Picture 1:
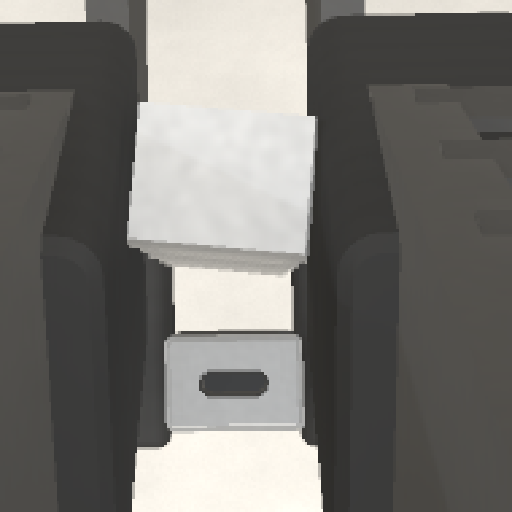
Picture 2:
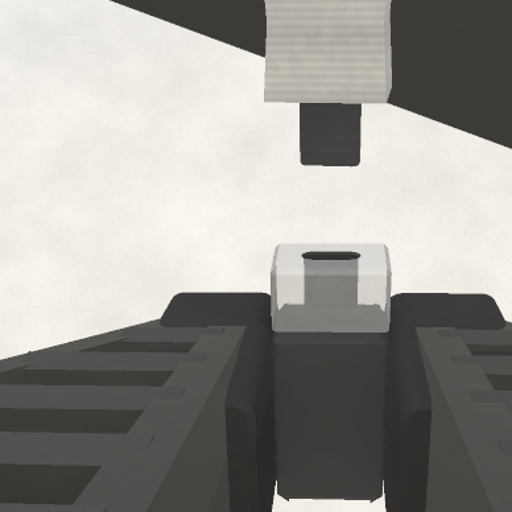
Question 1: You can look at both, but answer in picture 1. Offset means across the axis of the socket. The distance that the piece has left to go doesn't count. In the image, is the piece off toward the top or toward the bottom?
Top
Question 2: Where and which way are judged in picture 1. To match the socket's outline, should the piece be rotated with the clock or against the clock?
against
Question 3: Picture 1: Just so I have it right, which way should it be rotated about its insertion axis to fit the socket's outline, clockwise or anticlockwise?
Anticlockwise
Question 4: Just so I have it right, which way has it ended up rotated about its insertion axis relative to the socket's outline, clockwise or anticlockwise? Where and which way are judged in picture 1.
Clockwise
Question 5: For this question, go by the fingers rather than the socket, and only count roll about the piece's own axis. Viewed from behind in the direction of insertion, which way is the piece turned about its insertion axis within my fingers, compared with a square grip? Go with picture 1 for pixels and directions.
Clockwise
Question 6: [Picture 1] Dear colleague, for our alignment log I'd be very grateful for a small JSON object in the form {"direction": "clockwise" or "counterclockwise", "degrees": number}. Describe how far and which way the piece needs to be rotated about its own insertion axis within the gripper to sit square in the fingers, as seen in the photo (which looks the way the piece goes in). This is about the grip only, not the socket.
{"direction": "counterclockwise", "degrees": 6}
